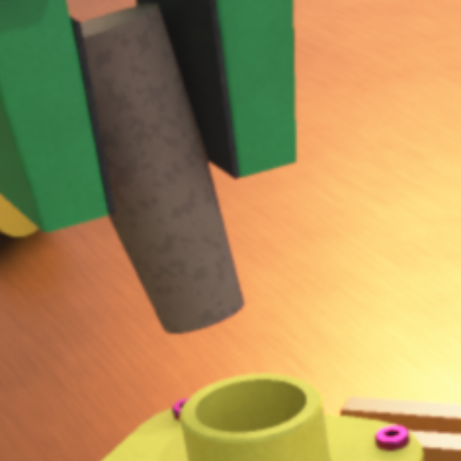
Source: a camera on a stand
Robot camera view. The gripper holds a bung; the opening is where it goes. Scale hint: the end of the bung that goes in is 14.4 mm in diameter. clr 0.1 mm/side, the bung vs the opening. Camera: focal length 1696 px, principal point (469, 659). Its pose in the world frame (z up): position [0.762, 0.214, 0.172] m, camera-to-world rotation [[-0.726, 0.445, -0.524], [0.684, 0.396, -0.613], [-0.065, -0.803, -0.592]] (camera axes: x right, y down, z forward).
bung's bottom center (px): (204, 315)
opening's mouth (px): (250, 405)
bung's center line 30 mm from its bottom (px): (119, 86)
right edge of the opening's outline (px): (306, 397)
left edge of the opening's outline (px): (194, 413)
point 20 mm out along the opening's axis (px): (227, 260)
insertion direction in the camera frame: [0.07, 0.80, 0.59]
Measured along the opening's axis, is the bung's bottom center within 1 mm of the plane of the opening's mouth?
no
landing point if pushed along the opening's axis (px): (215, 382)
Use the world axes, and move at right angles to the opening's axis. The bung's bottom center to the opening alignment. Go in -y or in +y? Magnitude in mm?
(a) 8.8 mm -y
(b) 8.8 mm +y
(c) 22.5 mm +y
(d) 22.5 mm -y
b
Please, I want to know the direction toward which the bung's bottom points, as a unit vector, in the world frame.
[-0.08, 0.21, -0.97]
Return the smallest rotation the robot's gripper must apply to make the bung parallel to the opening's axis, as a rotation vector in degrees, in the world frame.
[-12, -5, 0]
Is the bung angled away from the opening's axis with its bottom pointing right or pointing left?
right
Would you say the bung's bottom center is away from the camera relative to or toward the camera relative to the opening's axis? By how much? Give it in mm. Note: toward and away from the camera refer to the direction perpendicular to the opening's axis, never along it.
away, 7.8 mm
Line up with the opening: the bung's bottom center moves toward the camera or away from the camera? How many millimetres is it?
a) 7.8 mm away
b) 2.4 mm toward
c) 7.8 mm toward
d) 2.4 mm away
c
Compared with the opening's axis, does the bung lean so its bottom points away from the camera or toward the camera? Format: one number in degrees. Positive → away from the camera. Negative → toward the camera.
-8
